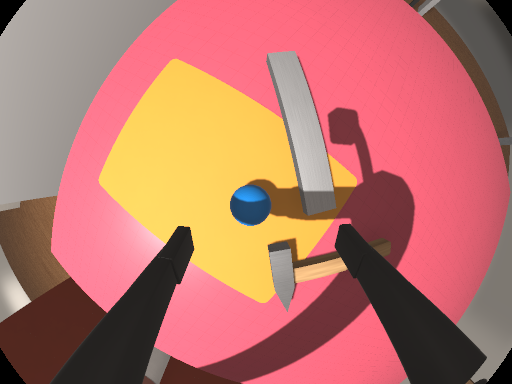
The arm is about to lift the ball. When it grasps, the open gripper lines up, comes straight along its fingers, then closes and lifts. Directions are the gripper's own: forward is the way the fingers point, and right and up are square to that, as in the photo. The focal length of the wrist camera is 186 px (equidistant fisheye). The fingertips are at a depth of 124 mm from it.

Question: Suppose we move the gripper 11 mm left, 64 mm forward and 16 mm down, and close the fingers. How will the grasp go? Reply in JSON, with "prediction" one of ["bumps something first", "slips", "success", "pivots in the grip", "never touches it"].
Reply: {"prediction": "success"}
